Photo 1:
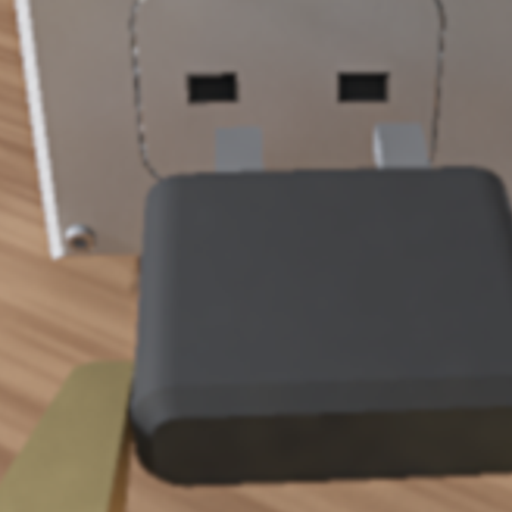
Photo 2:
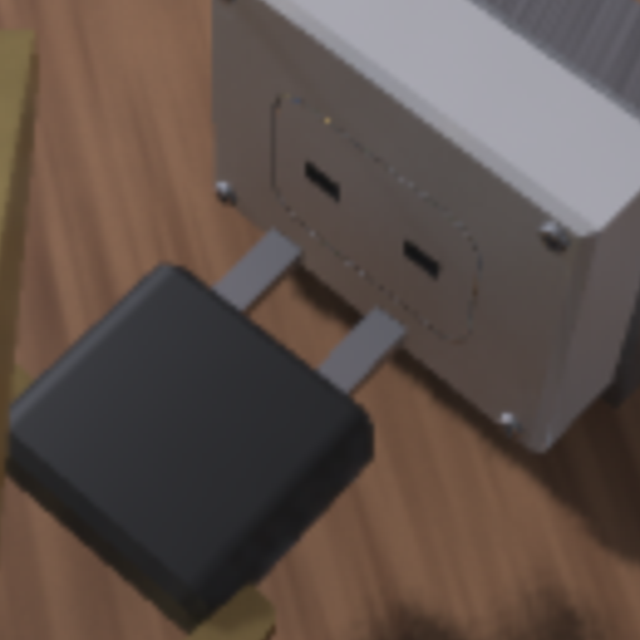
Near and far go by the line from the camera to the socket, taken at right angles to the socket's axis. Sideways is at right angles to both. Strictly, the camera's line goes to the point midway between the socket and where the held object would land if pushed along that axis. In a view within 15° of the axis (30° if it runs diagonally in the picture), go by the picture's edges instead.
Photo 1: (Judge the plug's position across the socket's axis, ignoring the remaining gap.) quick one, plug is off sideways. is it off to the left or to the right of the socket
to the right

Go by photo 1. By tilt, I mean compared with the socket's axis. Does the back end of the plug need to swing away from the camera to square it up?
No

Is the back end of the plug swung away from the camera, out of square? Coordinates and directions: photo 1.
Yes

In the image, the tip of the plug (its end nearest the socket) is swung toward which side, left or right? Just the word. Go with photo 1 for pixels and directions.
left

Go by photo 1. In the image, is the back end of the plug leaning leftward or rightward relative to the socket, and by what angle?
Rightward, 2.0°

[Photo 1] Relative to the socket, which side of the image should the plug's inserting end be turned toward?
Right
